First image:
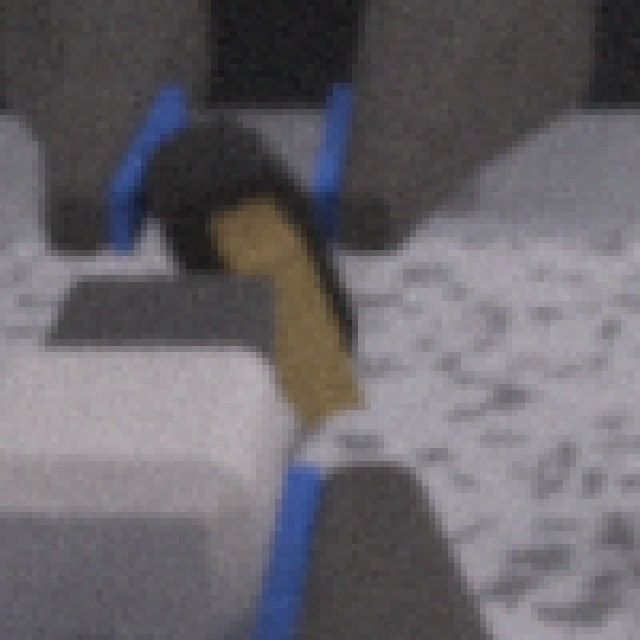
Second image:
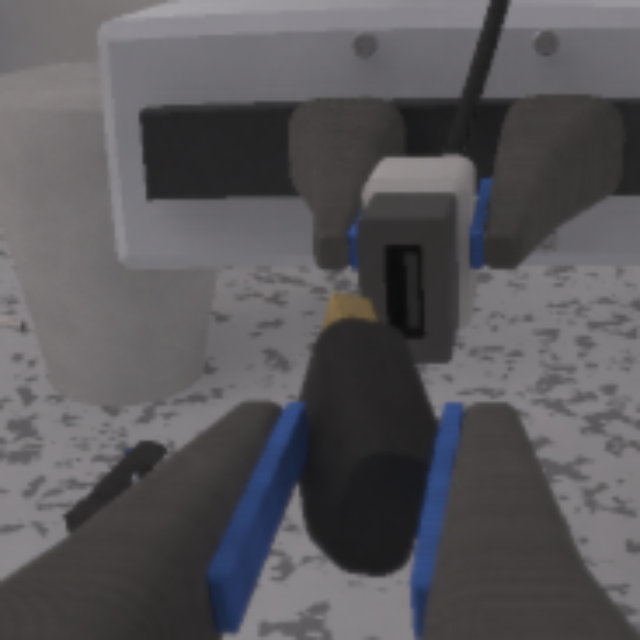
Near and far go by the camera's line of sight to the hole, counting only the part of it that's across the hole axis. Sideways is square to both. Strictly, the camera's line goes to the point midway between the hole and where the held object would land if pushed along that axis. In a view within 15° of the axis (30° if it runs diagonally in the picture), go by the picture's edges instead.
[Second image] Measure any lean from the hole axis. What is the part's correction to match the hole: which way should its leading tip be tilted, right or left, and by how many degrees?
Right, 16 degrees
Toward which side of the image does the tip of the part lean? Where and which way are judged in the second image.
Left
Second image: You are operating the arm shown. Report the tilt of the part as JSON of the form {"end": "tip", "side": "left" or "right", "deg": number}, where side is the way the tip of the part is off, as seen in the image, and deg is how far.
{"end": "tip", "side": "left", "deg": 16}
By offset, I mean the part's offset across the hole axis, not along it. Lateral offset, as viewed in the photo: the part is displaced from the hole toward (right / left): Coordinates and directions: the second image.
Left
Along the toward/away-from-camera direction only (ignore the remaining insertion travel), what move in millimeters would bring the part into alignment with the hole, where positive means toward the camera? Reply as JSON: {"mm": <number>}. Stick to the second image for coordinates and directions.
{"mm": 2.8}
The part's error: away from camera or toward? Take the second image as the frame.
Away from the camera.
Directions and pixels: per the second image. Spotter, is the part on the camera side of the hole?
No
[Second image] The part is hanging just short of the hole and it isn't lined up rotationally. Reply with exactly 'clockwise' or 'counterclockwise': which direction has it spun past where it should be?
clockwise
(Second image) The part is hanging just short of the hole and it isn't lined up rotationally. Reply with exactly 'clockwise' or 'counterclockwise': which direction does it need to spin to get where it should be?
counterclockwise
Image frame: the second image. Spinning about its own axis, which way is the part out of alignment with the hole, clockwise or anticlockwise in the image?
It's out clockwise.
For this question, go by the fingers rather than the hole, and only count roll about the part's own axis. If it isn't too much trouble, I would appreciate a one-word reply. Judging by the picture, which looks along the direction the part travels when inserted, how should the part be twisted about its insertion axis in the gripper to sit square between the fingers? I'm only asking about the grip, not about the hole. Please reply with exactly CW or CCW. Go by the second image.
CCW
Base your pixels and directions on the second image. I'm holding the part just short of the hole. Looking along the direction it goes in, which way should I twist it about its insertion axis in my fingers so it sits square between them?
Counterclockwise
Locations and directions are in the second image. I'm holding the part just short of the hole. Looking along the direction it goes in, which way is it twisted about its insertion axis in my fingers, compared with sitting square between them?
Clockwise
